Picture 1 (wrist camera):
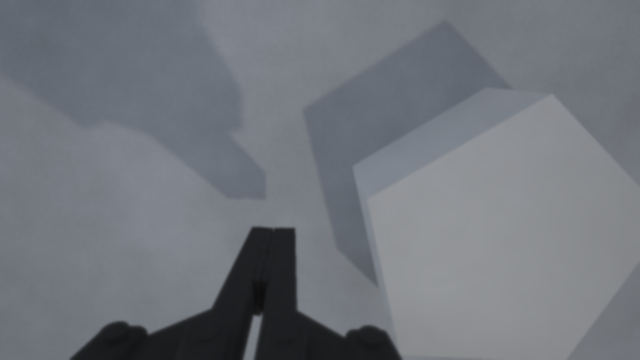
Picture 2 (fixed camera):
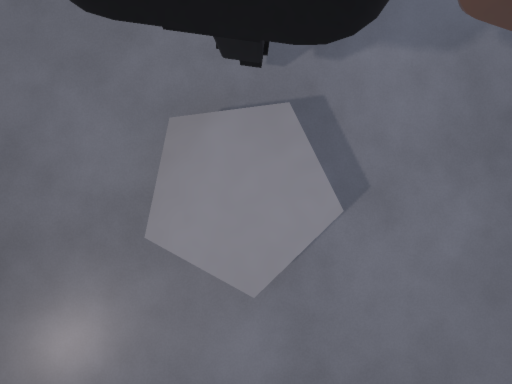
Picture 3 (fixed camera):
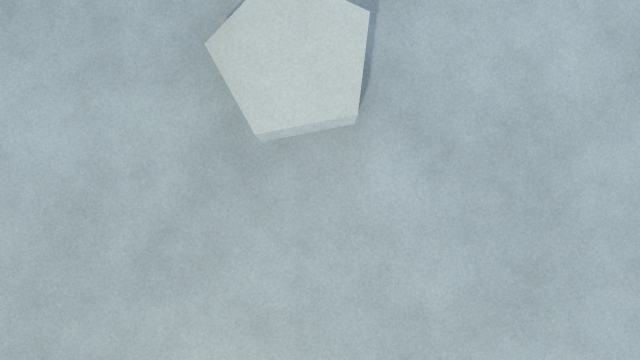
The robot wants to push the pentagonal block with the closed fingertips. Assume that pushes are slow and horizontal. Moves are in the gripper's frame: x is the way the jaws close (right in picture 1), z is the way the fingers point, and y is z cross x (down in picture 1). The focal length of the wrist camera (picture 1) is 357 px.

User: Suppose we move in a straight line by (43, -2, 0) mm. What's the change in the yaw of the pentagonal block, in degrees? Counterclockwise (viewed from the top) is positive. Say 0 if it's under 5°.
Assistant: 0

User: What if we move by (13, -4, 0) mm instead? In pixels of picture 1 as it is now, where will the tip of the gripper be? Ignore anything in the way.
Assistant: (316, 232)
